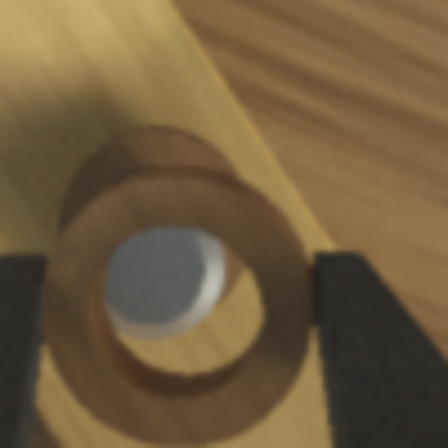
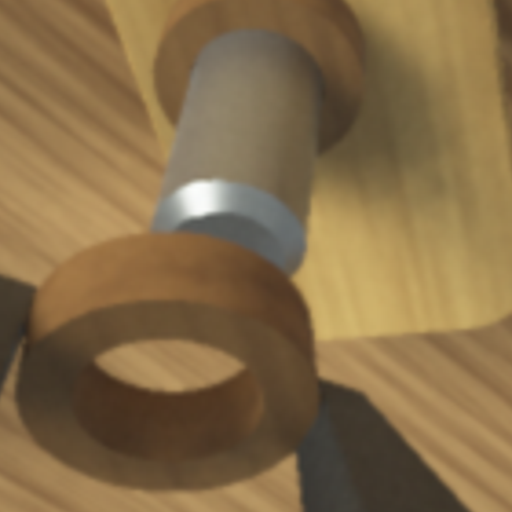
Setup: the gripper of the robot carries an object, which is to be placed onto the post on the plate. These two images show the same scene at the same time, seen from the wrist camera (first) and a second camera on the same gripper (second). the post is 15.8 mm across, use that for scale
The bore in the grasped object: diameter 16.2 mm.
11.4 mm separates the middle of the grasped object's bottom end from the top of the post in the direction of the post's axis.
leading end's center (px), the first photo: [185, 292]
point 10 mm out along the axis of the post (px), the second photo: [210, 332]
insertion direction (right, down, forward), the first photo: [0.01, 0.00, 1.00]

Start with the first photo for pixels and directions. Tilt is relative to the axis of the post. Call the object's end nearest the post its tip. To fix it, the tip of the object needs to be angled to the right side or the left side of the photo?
It needs to be angled to the left side.

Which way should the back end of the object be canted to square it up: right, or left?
It should be canted right.
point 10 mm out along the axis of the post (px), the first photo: [149, 290]
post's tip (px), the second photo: [225, 255]
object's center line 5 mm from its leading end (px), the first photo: [178, 305]
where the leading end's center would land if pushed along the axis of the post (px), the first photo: [184, 270]
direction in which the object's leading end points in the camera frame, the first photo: [0.13, -0.04, 0.99]

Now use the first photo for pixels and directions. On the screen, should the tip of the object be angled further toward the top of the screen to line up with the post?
No

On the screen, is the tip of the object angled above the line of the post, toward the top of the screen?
Yes
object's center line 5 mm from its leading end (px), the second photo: [168, 377]
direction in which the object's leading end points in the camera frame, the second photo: [0.01, -0.61, 0.79]

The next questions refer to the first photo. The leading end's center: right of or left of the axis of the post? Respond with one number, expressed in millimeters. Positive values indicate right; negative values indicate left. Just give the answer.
3.6

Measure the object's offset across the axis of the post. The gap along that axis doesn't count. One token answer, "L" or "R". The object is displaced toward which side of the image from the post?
R
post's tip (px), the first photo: [151, 271]
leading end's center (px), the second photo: [170, 333]
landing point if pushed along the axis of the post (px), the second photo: [190, 245]

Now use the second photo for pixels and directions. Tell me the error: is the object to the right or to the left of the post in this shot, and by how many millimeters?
To the left, 3.5 millimeters

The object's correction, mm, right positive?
3.5 mm
